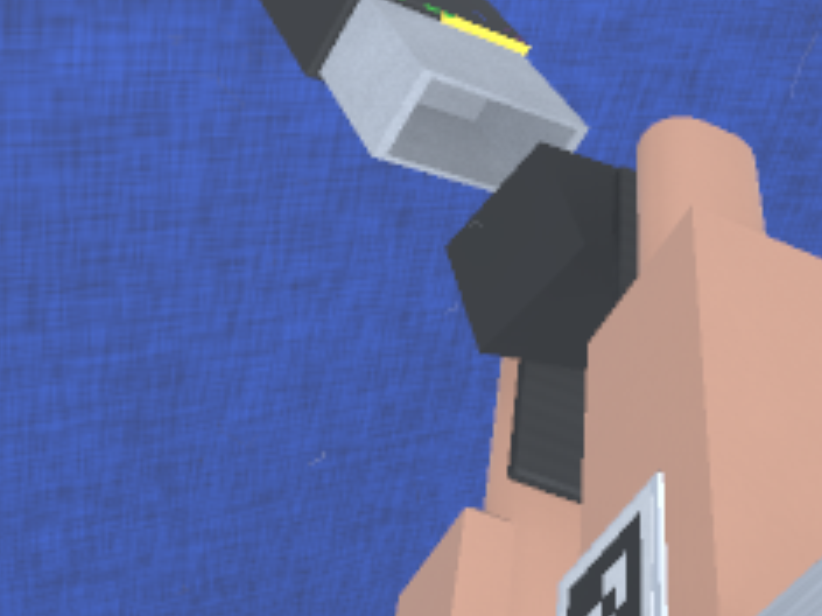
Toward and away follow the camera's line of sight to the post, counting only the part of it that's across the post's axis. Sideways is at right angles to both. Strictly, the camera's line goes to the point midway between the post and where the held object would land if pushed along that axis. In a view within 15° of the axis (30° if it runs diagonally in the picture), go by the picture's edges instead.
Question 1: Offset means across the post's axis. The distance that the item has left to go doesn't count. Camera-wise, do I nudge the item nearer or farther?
nearer
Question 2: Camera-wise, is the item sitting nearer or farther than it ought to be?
farther
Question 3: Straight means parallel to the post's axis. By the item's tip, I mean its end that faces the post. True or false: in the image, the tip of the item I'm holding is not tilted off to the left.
True
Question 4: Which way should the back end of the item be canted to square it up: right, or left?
It should be canted right.
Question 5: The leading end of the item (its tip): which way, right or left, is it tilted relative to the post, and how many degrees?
Right, 12°
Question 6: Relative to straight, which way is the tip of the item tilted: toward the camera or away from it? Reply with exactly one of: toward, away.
toward
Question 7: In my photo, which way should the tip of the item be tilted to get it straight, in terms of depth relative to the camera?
Away from the camera
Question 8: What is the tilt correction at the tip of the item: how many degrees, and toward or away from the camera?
6° away from the camera
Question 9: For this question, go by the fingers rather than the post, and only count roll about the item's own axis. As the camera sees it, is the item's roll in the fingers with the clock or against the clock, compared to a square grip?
with the clock
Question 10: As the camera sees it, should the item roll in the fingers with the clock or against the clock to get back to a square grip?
against the clock
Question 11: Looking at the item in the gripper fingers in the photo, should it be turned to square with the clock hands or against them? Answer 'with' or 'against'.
against
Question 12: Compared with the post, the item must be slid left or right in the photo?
Left
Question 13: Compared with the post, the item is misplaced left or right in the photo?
Right
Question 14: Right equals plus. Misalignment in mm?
4.6 mm
